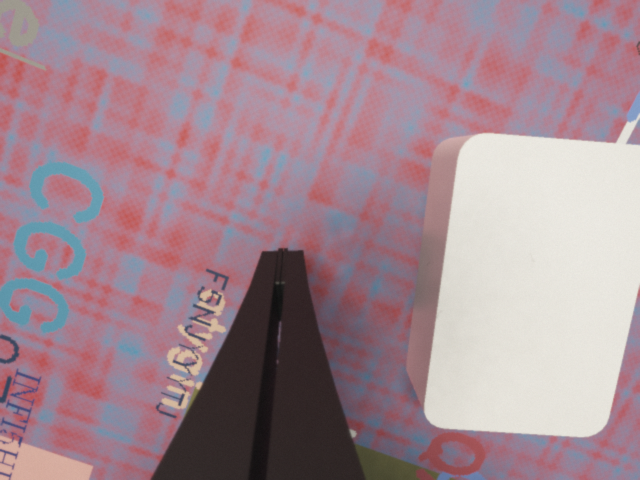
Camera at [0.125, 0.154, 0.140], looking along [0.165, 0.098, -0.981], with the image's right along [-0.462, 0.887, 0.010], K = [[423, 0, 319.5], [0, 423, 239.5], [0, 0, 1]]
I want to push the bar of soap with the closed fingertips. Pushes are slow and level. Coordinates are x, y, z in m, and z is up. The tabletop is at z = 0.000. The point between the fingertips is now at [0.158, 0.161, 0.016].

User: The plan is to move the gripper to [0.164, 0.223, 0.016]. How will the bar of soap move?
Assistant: It slides, and turns counterclockwise by about 20° (seen from above).
